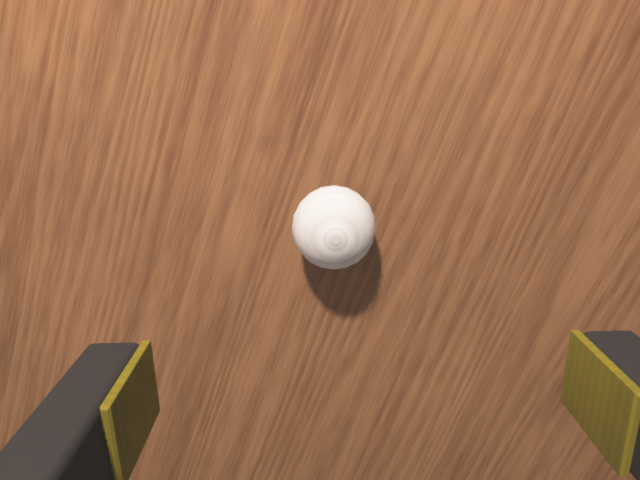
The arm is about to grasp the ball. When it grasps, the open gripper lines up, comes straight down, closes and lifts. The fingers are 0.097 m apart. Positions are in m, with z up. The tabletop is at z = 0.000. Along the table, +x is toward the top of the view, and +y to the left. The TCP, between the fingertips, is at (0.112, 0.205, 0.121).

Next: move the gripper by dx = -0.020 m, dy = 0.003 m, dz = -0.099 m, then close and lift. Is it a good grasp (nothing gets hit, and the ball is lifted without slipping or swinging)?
No

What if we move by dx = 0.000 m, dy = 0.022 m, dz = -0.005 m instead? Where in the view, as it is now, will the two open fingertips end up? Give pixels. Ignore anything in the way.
(71, 365) and (466, 356)

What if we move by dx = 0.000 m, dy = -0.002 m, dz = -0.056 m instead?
(209, 283) and (492, 277)

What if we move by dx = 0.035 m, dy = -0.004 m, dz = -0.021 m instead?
(183, 210) and (560, 202)

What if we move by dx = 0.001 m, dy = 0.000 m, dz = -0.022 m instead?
(179, 325) and (527, 317)

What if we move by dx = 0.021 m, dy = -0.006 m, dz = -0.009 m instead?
(185, 280) and (584, 270)

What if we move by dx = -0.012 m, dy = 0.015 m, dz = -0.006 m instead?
(108, 403) and (488, 393)

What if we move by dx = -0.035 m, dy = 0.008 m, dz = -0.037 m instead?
(175, 404) and (472, 397)
